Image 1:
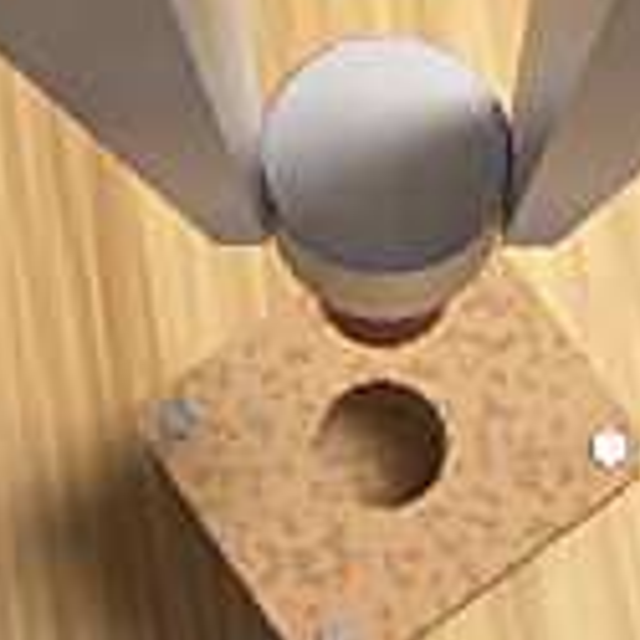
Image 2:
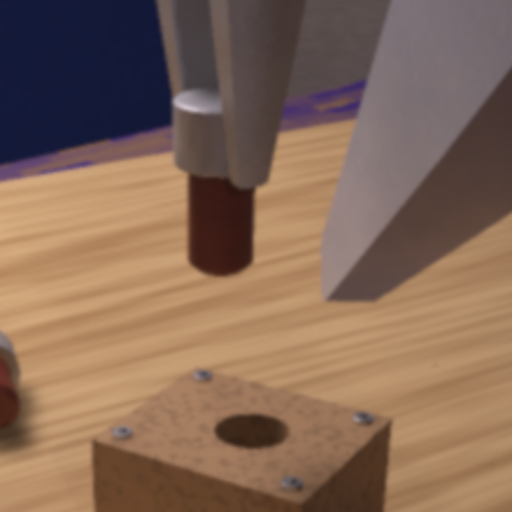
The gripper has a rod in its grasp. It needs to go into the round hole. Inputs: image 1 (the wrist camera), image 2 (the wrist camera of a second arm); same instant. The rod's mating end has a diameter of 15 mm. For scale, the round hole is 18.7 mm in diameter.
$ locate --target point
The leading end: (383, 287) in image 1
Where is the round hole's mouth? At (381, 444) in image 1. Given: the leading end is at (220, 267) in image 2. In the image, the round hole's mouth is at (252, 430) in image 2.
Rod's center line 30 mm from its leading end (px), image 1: (385, 187)
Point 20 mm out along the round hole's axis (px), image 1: (382, 414)
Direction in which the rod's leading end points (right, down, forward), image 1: [-0.04, 0.21, 0.98]
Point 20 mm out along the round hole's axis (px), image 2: (254, 357)
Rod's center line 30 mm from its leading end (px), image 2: (222, 137)
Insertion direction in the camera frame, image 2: [0.01, 0.87, 0.48]
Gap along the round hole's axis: 44 mm
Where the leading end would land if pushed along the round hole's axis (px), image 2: (217, 437)
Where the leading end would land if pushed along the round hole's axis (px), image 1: (381, 380)

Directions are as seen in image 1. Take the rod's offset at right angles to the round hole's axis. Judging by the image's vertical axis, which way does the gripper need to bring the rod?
Down

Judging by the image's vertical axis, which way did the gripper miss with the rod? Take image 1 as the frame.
Up

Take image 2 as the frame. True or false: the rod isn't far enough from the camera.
True

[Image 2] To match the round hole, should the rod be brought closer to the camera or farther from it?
Farther
